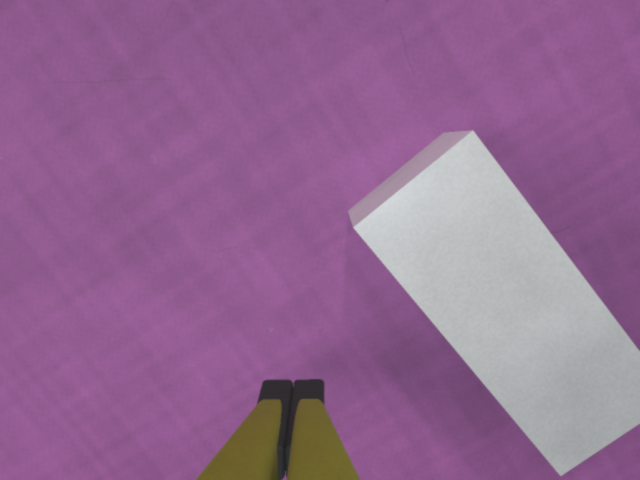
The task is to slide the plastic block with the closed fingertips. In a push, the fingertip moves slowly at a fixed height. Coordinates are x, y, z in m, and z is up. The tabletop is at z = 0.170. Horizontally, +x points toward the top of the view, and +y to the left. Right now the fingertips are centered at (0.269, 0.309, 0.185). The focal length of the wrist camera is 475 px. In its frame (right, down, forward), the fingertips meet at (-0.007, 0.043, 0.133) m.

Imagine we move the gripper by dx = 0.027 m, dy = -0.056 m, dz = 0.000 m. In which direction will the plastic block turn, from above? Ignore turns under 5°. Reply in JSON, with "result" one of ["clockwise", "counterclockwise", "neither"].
{"result": "neither"}

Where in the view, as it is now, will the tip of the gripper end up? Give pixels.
(501, 301)

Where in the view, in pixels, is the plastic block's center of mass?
(500, 298)

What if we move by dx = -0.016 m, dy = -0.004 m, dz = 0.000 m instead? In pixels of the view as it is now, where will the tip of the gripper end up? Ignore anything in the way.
(308, 442)
